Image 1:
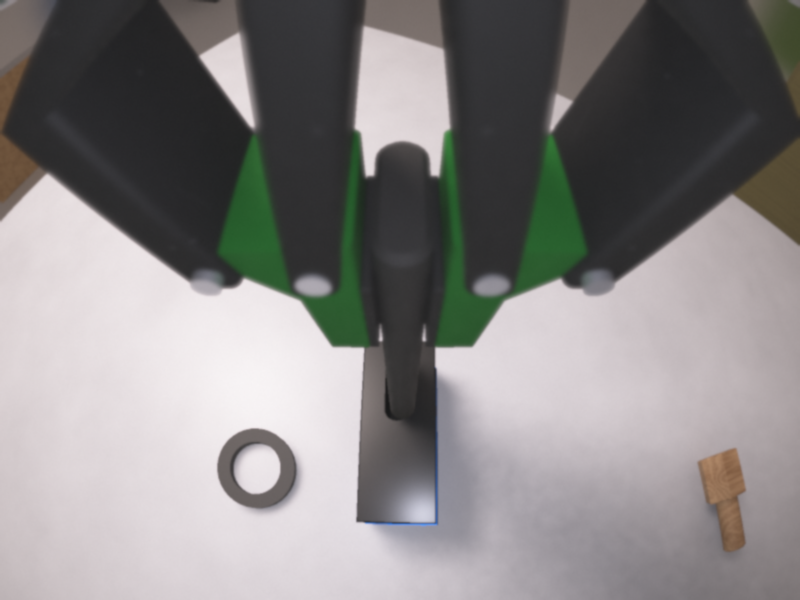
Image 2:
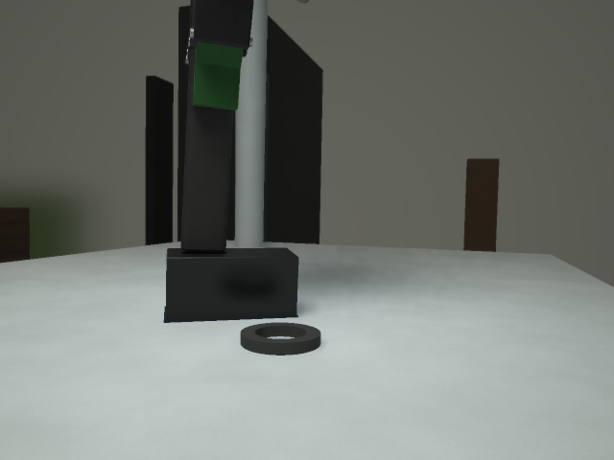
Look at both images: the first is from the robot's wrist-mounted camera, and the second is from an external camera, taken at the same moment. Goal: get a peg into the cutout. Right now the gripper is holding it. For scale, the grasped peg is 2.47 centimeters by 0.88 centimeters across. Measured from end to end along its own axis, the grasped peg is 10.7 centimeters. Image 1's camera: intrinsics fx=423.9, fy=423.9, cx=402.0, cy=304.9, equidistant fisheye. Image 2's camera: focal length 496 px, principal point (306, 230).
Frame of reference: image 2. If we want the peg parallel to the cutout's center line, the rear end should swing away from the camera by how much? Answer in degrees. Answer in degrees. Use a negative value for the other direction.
-2.9
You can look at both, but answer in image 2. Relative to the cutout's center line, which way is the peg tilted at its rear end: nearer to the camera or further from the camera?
Further
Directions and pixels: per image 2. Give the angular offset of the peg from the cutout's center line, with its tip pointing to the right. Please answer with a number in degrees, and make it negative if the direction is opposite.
-2.0
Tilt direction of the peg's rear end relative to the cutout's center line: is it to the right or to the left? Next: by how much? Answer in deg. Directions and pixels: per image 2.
Right, 2.0°
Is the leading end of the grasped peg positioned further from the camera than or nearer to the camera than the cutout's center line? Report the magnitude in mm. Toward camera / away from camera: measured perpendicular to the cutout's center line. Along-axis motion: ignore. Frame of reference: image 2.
Further, 2.0 mm
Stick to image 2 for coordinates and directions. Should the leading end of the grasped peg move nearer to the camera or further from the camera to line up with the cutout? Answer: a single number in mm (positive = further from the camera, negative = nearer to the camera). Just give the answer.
-2.0
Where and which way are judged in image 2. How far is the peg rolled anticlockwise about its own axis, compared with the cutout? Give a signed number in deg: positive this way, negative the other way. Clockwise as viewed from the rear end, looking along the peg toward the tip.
+0.9
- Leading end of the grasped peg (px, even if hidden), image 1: (402, 387)
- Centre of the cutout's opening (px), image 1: (397, 388)
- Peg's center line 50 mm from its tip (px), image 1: (402, 337)
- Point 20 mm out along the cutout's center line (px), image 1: (393, 370)
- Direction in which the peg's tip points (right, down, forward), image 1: [0.00, 0.44, 0.90]
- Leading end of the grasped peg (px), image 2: (203, 250)
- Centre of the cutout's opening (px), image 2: (204, 252)
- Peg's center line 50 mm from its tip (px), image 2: (208, 159)
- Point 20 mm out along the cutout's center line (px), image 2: (204, 216)
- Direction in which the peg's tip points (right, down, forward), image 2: [-0.06, 1.00, 0.07]
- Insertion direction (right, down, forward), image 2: [-0.04, 0.99, 0.13]
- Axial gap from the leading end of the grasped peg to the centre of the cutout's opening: 0.7 mm
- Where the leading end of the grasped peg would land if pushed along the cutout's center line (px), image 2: (203, 251)
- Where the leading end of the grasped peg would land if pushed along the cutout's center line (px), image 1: (402, 387)
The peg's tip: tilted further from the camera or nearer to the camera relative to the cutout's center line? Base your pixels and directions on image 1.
Further
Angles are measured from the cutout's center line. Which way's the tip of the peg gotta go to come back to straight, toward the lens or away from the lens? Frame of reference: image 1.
Toward
